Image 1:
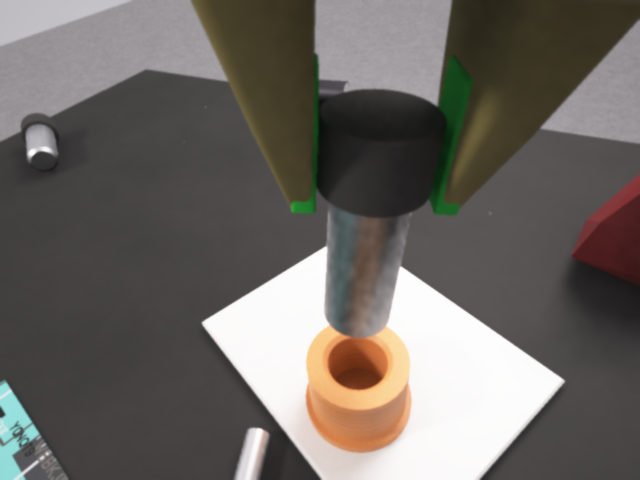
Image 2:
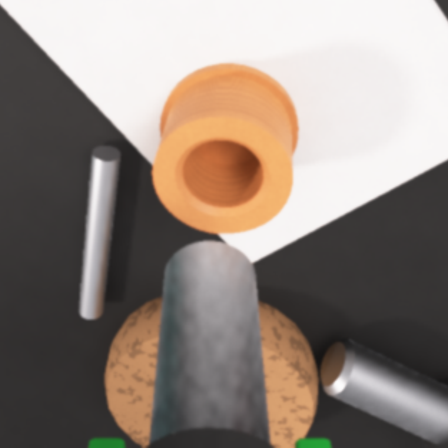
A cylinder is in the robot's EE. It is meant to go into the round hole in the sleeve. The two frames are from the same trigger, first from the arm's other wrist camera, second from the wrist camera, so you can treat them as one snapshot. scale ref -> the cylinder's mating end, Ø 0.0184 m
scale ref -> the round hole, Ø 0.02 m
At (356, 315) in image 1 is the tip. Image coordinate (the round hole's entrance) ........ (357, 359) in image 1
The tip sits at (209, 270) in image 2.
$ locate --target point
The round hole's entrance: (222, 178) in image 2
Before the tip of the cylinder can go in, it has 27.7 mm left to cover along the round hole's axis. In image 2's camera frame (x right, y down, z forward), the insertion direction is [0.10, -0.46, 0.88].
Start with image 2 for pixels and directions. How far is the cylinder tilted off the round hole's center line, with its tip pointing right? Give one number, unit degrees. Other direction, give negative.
-5
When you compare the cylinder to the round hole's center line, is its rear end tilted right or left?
Right
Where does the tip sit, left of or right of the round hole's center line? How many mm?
0.0 mm
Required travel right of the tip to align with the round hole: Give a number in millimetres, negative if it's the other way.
0.0
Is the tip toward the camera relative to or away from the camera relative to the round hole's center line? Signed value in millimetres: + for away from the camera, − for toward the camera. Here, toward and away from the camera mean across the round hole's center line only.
3.7
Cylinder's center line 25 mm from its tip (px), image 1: (364, 248)
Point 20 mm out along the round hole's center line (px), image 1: (356, 321)
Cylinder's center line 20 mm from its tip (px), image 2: (209, 348)
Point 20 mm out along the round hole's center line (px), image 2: (215, 232)
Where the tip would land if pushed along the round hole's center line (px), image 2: (220, 190)
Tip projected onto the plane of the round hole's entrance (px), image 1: (357, 369)
